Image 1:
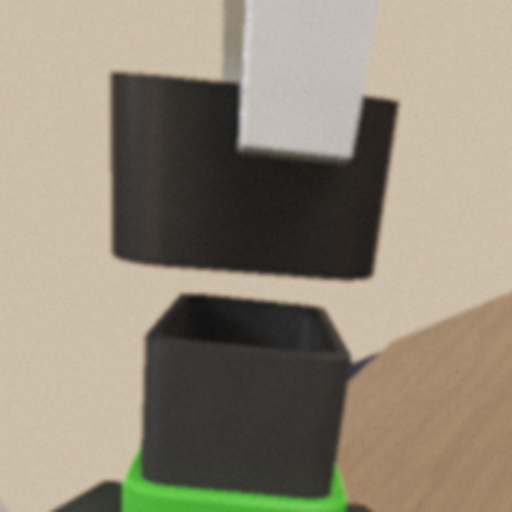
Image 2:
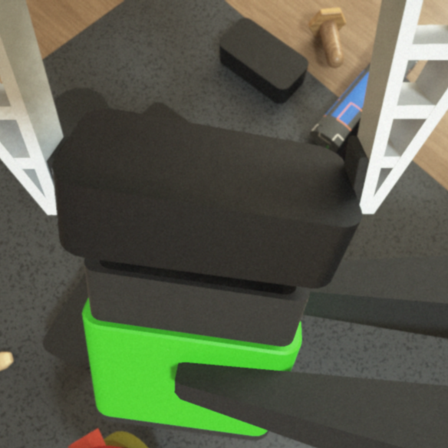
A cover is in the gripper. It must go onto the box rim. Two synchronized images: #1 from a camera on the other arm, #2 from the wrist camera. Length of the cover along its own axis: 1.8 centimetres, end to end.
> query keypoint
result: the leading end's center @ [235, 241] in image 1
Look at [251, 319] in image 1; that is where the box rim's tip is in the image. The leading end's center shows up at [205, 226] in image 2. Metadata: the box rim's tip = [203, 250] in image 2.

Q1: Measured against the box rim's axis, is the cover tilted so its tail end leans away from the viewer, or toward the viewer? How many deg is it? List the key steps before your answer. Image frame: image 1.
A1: If it were straight, the cover would be seen about 87° from end-on
It's seen about 84° from end-on
Its tail end leans 87 - 84 = 3° toward the viewer, so its leading end points away from the viewer
Final answer: toward, 3°
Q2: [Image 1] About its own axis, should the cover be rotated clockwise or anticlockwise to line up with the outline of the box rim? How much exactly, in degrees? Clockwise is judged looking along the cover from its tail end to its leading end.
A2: clockwise, 4°
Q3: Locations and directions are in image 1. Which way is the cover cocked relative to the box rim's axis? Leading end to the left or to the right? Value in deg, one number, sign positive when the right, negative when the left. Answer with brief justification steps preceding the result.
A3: Leading end at [235, 241]
10 mm back along its center line: [240, 162]
If it were straight, that would be at [242, 162]
The difference has a component of 1.1 px to the left
At about 7.27 px/mm, that's 1.1 / 7.27 = 0.2 mm
Its tail end leans asin(0.2 / 10) = 1° that way, so its leading end points to the right
Final answer: 1
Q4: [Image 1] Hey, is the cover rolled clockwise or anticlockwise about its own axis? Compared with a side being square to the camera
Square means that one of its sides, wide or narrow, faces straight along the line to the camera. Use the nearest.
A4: anticlockwise
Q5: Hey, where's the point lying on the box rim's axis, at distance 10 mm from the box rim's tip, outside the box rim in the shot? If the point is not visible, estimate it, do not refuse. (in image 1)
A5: [257, 246]
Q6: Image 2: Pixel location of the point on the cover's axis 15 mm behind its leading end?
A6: [214, 173]
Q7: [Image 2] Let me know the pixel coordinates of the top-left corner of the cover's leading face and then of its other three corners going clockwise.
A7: [92, 170], [317, 206], [337, 292], [50, 254]
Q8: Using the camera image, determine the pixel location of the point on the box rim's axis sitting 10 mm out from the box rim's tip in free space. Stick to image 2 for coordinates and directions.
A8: [206, 219]
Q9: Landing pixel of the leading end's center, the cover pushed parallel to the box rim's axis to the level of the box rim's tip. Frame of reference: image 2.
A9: [201, 258]
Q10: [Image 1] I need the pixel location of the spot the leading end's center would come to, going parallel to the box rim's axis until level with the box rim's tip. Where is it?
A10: [229, 317]
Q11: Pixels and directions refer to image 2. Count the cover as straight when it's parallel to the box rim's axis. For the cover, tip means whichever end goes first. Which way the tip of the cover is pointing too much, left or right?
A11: It points too much to the left.
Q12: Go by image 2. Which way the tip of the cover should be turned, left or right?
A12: It should be turned to the right.
